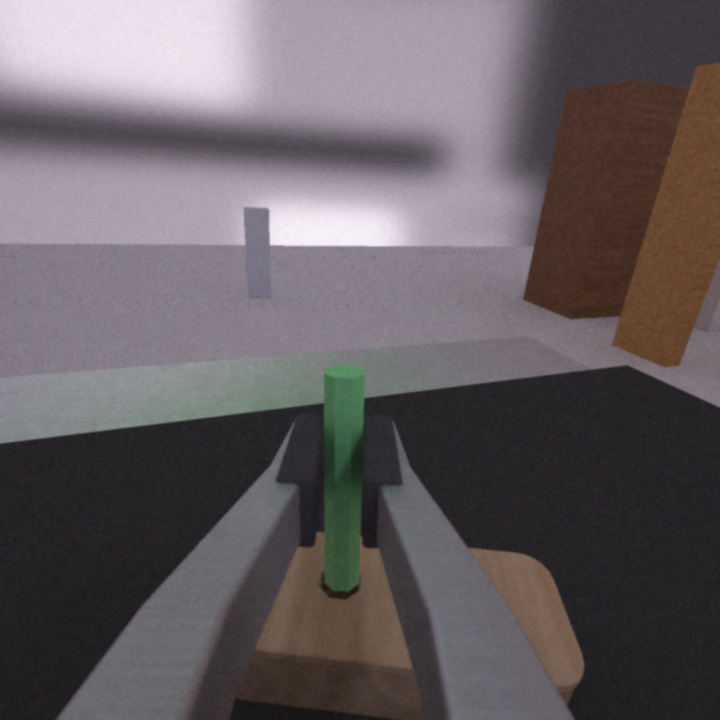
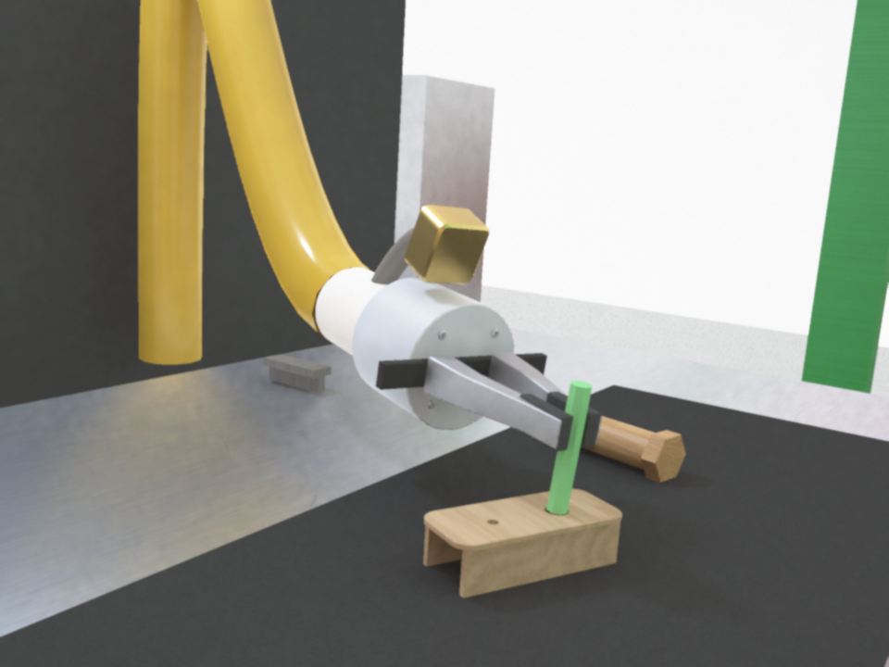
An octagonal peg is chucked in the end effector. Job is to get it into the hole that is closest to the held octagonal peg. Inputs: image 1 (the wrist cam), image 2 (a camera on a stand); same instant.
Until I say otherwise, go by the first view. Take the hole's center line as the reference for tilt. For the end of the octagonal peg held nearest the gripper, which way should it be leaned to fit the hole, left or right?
right
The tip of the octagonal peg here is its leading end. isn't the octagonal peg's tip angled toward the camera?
yes
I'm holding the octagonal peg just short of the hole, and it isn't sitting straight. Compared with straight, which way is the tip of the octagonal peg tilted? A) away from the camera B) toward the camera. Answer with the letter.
B
